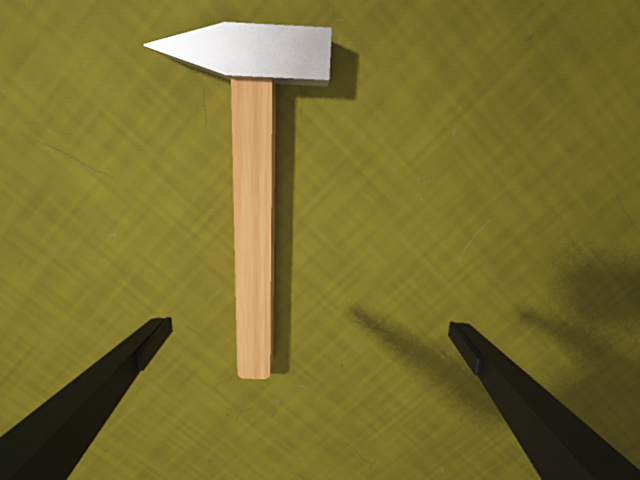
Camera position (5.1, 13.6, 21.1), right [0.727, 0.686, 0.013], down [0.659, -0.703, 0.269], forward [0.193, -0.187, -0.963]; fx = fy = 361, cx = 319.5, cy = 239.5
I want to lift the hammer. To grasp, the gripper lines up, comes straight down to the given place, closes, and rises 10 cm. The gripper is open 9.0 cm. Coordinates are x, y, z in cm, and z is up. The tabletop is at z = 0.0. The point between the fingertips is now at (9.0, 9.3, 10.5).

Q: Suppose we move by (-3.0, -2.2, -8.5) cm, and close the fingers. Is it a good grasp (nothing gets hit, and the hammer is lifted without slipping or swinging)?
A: No.
